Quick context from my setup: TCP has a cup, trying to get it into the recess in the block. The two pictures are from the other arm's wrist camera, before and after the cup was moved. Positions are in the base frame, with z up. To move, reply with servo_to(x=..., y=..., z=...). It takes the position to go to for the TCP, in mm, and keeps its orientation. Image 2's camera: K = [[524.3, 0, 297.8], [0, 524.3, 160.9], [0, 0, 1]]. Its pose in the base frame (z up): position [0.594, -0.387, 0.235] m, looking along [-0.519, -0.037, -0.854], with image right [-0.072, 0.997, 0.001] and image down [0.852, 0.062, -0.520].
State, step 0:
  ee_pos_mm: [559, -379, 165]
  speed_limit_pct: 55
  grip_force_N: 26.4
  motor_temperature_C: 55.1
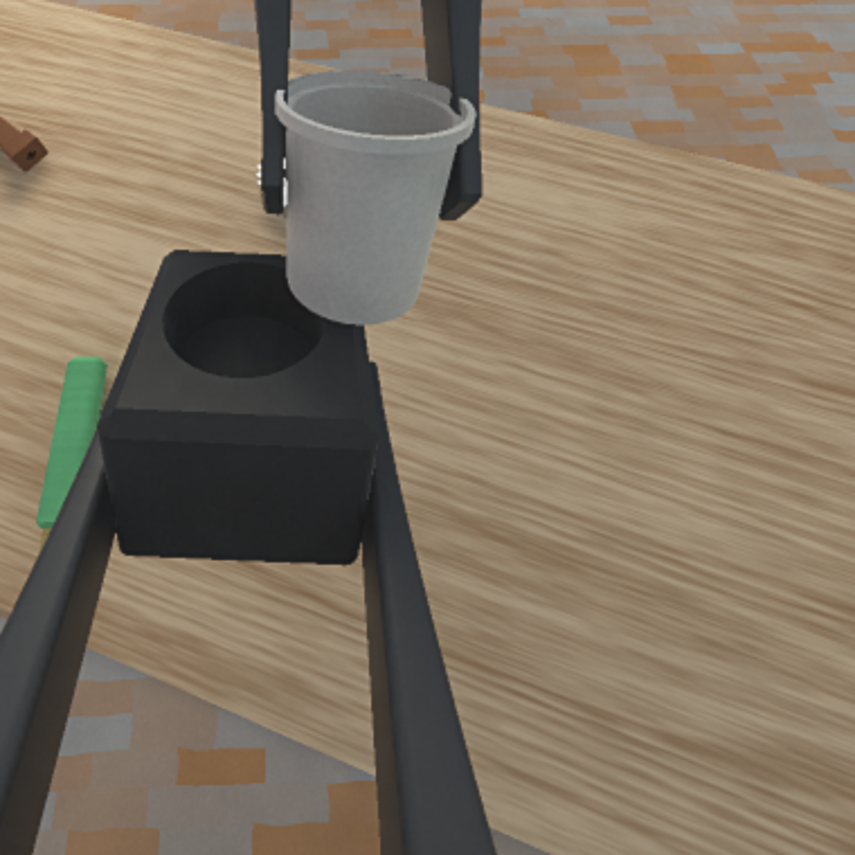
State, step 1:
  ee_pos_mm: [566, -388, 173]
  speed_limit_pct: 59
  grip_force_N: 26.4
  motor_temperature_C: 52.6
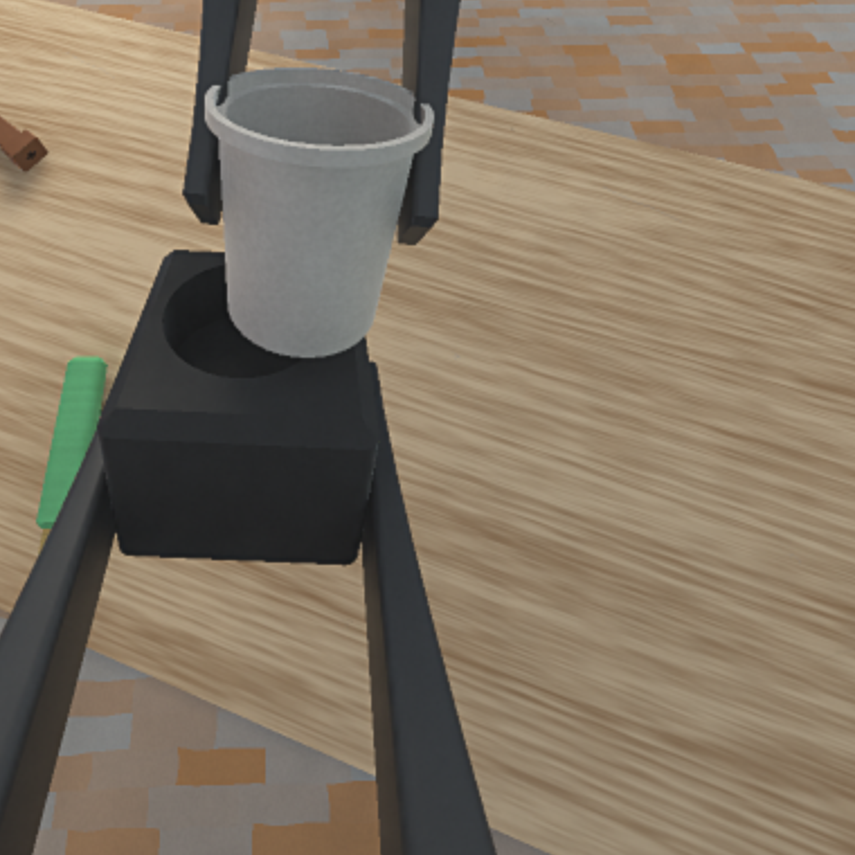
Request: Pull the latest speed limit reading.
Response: 59%
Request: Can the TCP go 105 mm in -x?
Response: servo_to(x=461, y=-388, z=173)
